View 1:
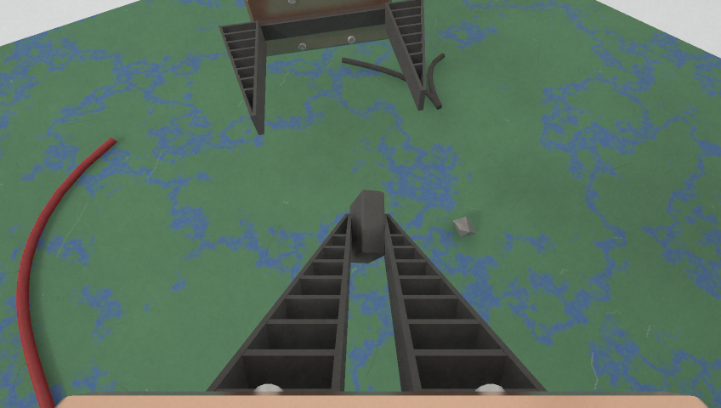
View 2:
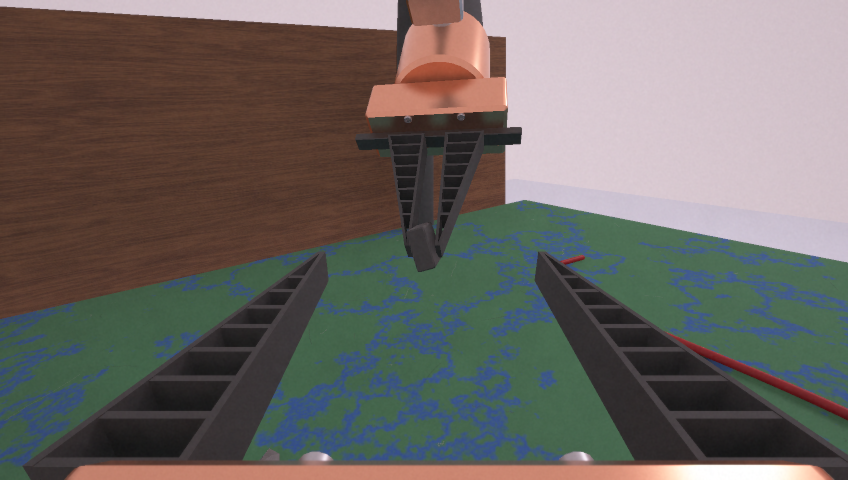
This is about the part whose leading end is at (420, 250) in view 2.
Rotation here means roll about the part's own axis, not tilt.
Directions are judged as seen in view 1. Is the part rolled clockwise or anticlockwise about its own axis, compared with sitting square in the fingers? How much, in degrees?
16° clockwise
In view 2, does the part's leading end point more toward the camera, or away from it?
Toward
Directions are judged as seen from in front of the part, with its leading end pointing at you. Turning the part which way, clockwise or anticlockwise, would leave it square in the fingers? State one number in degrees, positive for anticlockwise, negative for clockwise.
-16
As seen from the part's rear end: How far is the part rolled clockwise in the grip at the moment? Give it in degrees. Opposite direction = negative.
16
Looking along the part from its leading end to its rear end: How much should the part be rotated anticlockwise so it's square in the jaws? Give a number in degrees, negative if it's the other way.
-16
